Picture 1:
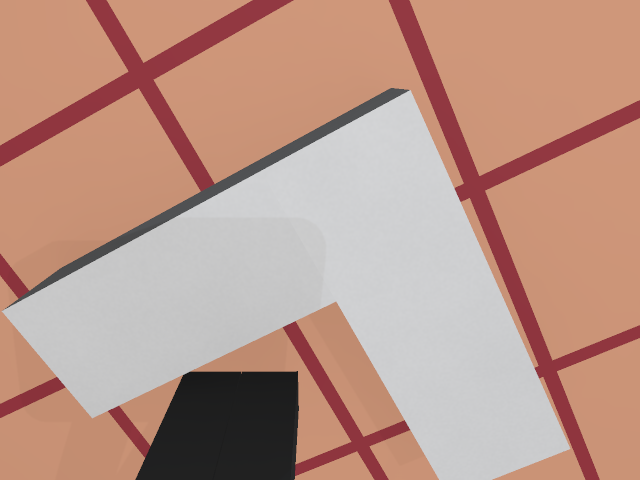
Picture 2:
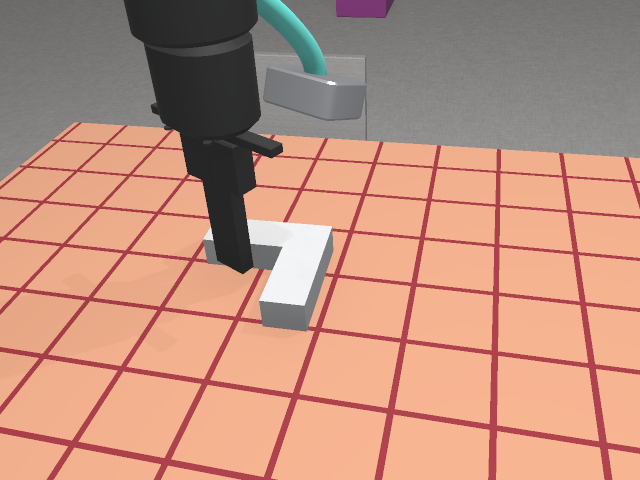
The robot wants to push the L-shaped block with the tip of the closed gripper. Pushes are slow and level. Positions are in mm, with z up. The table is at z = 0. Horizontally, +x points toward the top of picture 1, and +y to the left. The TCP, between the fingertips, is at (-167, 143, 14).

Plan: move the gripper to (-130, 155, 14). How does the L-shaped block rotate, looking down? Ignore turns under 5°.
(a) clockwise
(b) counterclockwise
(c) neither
a

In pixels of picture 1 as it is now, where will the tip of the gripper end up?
(174, 234)

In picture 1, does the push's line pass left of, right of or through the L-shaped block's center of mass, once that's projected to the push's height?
Left of it
